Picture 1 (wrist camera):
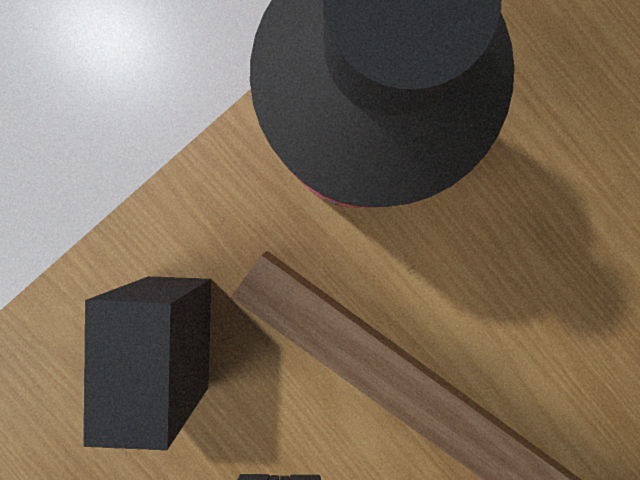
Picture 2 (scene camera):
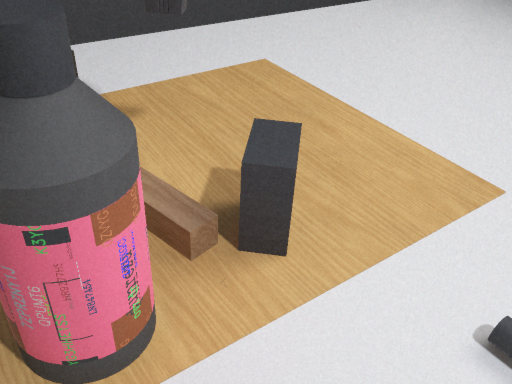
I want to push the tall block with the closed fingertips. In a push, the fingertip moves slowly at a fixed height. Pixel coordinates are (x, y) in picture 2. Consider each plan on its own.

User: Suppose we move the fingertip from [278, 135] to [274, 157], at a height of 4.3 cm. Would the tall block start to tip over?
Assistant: No

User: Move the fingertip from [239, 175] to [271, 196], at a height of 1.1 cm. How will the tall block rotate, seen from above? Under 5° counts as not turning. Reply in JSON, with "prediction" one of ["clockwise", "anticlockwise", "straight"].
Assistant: {"prediction": "clockwise"}
